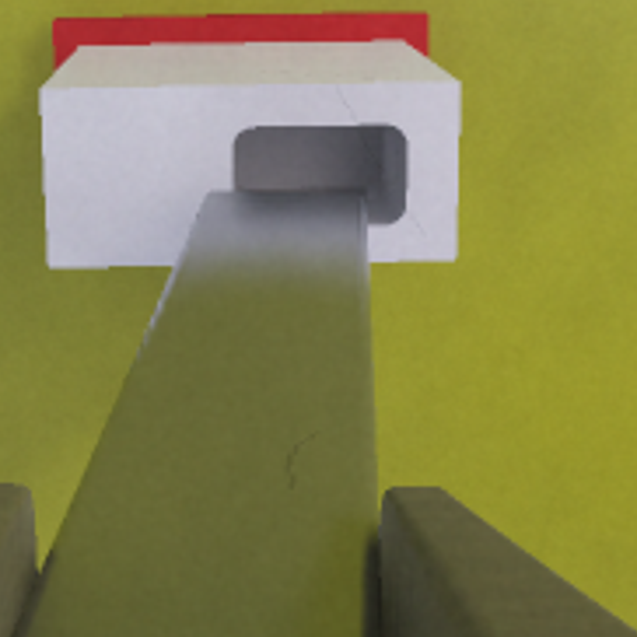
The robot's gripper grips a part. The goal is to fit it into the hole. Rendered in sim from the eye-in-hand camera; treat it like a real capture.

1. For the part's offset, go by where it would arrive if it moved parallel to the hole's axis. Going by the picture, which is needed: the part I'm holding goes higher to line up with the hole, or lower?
higher
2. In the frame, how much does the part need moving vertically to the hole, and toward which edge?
5.3 mm, toward the top edge
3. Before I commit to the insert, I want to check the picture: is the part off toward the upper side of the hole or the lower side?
It's off toward the lower side in the picture.
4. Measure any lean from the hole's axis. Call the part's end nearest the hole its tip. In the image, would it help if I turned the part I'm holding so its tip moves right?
No
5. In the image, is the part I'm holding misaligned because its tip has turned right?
Yes
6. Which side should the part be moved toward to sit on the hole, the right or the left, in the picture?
right
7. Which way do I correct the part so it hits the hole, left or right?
right
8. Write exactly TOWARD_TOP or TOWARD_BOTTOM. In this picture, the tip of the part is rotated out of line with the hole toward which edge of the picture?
TOWARD_TOP
